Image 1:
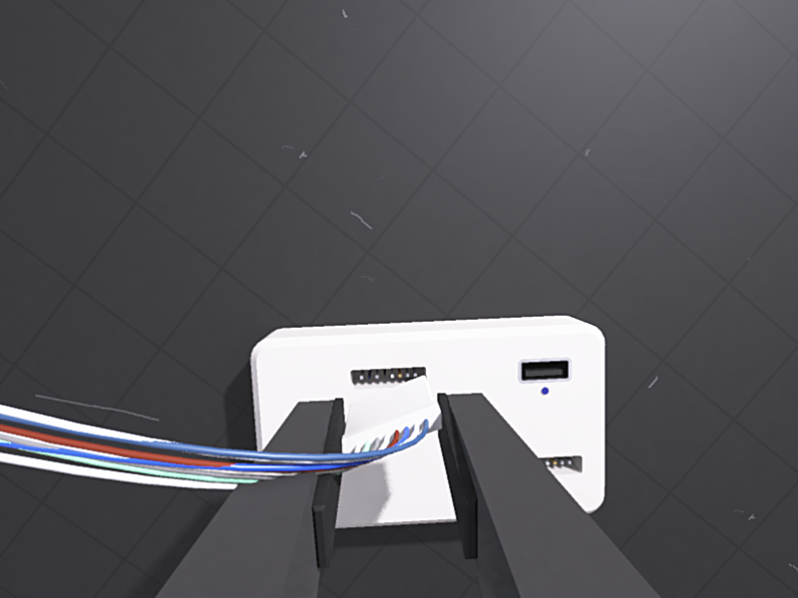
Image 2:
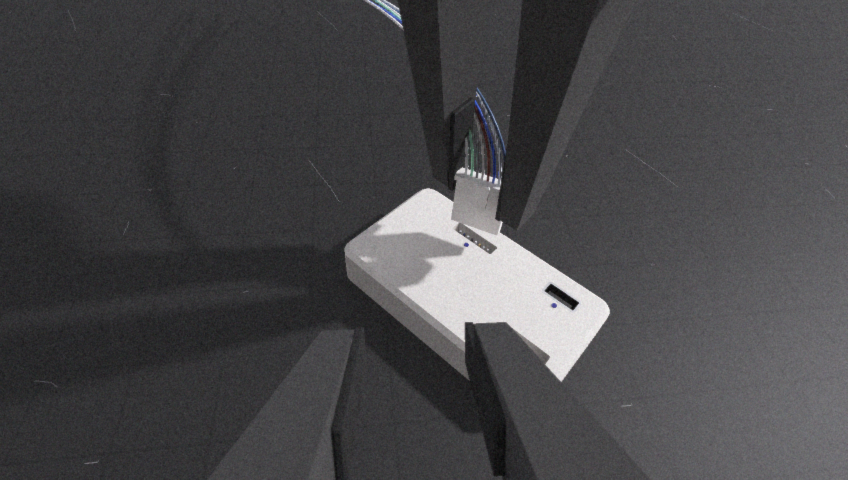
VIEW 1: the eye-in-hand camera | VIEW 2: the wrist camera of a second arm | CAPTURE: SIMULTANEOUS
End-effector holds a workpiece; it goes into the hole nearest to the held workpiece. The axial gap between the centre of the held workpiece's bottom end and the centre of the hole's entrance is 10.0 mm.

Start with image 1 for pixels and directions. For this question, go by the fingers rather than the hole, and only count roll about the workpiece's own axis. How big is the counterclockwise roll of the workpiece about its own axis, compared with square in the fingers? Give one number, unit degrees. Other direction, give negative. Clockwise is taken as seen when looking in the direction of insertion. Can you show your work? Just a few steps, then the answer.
Across its leading end, its midline runs from (353, 411) to (427, 383)
Square in the fingers, that would run from (350, 399) to (430, 395)
So it's rolled about 19° counterclockwise
So: +19

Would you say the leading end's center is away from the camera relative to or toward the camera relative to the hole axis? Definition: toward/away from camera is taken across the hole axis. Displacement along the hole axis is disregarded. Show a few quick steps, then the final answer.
Image 1: leading end at (390, 397), hole at (388, 377)
Image 2: leading end at (475, 224), hole at (474, 237)
Let g be the gap along the axis, d the offset away from image 1's camera, and s the offset to the right in image 1
s ≈ 0.3 mm
In image 1 it looks 4.6 mm out along the axis: 0.26 g + 0.97 d = 4.6
In image 2 it looks 5.2 mm out along the axis: 0.67 g - 0.65 d - 0.36 s = 5.2
Solving: g = 9.9 mm, d = 2.1 mm
So: Away

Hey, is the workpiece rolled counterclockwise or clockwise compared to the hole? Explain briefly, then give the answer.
Across its leading end, its midline runs from (353, 411) to (427, 383)
Matched to the hole, that would run from (350, 399) to (430, 395)
So it's rolled about 19° counterclockwise
So: Counterclockwise
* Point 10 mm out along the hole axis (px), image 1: (389, 389)
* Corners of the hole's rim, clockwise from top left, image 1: (349, 369), (426, 366), (427, 385), (350, 389)
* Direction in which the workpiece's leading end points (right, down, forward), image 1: [-0.03, -0.11, 0.99]
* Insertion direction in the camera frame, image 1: [-0.03, -0.11, 0.99]
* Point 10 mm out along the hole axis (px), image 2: (478, 220)
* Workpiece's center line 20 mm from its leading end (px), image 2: (483, 185)
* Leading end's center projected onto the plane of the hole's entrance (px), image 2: (471, 241)
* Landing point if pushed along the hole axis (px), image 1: (389, 385)
